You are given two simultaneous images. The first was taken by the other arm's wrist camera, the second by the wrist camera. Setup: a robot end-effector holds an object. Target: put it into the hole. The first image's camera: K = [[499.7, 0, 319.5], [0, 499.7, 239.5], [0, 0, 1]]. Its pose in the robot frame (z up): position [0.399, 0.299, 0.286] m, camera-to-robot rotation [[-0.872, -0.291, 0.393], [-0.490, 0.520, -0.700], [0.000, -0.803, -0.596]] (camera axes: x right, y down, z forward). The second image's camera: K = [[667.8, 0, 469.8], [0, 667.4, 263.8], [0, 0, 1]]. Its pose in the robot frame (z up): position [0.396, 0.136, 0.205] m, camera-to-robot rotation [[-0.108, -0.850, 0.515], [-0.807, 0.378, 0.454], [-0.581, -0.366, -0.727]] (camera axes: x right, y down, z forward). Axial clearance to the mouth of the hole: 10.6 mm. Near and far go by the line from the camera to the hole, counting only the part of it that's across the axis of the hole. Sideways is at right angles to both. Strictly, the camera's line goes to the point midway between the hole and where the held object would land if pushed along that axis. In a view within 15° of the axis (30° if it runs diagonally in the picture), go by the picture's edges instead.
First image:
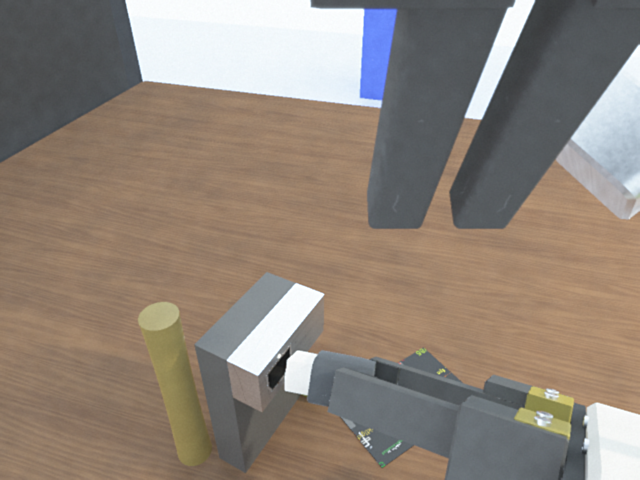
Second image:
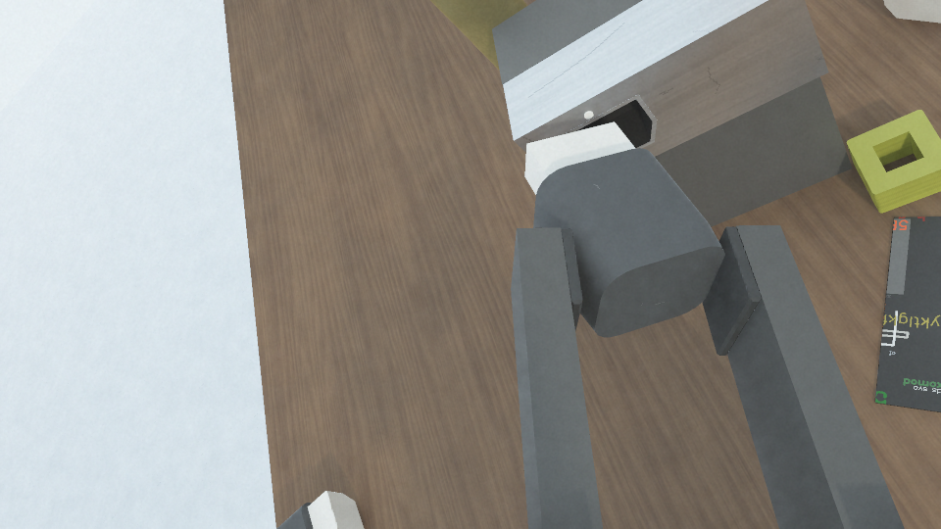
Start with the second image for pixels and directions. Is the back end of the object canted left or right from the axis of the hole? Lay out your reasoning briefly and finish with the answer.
Leading end at (567, 159)
30 mm back along its center line: (636, 261)
If it were straight, that would be at (596, 282)
The difference has a component of 44.2 px right
At about 5.51 px/mm, that's 44.2 / 5.51 = 8.0 mm
Its back end leans asin(8.0 / 30) = 15° that way, so its leading end points left
Final answer: Right
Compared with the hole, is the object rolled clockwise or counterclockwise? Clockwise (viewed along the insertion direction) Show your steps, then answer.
Across its leading end, its midline runs from (524, 170) to (608, 148)
Matched to the hole, that would run from (531, 188) to (604, 129)
So it's rolled about 37° clockwise
Final answer: Clockwise
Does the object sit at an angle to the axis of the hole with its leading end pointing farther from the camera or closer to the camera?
Farther
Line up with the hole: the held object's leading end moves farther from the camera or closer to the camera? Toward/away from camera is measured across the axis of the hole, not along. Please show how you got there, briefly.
The second image: leading end at (567, 159), hole at (609, 138)
The first image: leading end at (290, 370), hole at (279, 370)
Let g be the gap along the axis, d the offset away from the second image's camera, and s the offset to the right in the second image
s ≈ -9.8 mm
In the second image it looks 1.6 mm out along the axis: 0.78 g + 0.63 d + 0.03 s = 1.6
In the first image it looks -1.8 mm across the axis (down is positive): 0.78 d - 0.63 s = -1.8
Solving: g = 10.7 mm, d = -10.2 mm
Final answer: Farther
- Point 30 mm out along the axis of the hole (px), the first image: (332, 395)
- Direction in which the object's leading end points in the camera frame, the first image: [-0.97, -0.14, 0.18]
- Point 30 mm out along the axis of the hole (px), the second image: (640, 248)
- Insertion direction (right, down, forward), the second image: [-0.11, -0.85, 0.52]
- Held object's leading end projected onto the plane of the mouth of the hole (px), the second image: (558, 122)
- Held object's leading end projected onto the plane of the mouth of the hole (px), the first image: (271, 361)
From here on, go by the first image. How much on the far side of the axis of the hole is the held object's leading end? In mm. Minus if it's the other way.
-14.1
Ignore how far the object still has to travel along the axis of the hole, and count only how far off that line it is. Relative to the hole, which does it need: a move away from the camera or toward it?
away
